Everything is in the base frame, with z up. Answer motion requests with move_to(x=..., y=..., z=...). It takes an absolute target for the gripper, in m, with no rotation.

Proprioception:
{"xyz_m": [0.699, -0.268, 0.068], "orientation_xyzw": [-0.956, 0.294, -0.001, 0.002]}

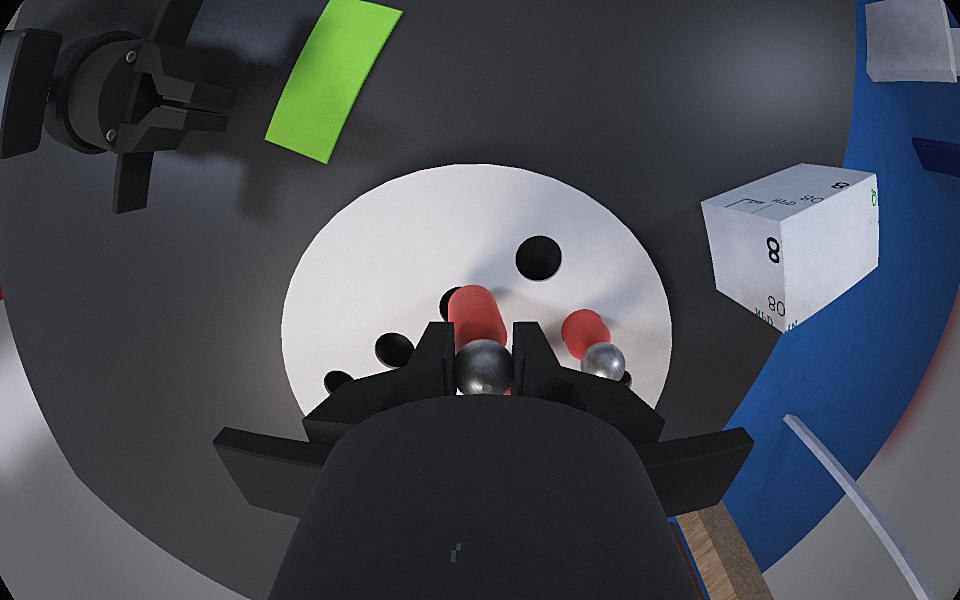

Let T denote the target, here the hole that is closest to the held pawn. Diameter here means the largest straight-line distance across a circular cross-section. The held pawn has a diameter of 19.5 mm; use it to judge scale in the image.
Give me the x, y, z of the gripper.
[0.699, -0.268, 0.068]
